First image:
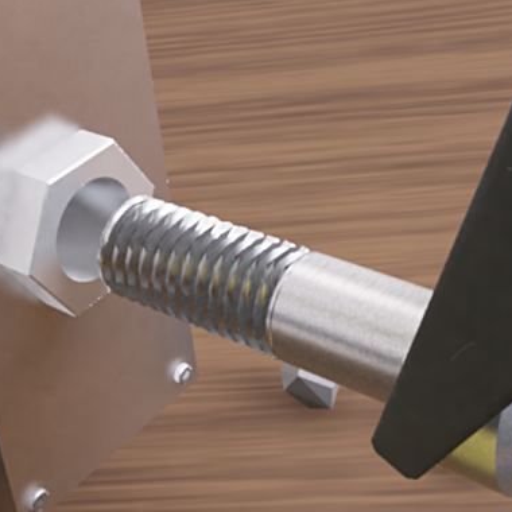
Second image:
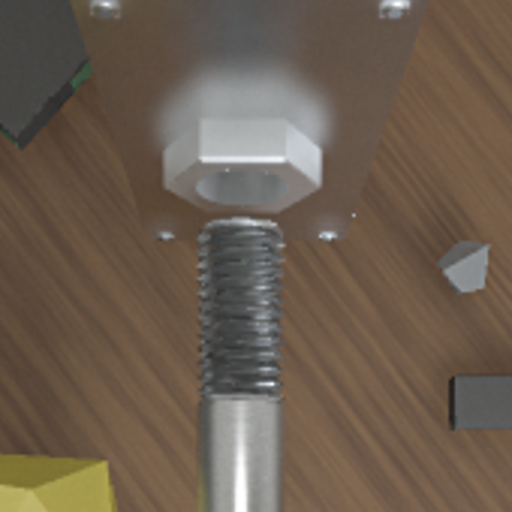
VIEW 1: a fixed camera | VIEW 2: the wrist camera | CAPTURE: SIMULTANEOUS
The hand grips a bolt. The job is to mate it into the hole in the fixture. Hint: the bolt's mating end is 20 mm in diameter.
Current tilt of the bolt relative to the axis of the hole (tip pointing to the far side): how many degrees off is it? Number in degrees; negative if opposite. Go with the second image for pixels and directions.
0
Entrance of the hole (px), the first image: (95, 229)
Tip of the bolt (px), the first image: (131, 244)
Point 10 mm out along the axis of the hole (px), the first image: (133, 243)
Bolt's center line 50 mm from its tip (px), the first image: (356, 327)
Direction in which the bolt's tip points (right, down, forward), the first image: [-0.74, -0.24, 0.62]
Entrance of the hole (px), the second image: (242, 188)
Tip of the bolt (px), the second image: (240, 231)
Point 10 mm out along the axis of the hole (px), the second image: (242, 231)
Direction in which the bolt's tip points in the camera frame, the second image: [0.00, -1.00, 0.06]
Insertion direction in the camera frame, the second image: [0.00, -1.00, 0.06]
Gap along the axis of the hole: 10 mm
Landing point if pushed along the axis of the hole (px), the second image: (240, 188)
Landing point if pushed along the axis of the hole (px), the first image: (93, 230)
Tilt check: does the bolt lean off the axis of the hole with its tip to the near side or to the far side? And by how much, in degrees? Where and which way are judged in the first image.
0°
